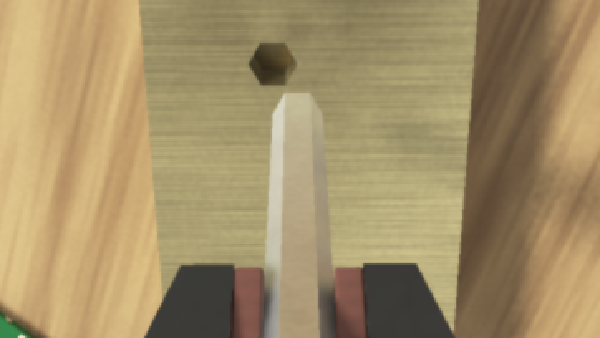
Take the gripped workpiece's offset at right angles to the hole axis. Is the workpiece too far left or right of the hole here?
right
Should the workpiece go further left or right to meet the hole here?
left
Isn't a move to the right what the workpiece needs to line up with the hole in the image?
No
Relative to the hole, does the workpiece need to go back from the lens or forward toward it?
Forward toward the lens, 1 mm.
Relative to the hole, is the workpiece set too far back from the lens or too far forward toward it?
Too far back from the lens, 1 mm.
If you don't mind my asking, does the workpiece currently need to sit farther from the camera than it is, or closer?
closer
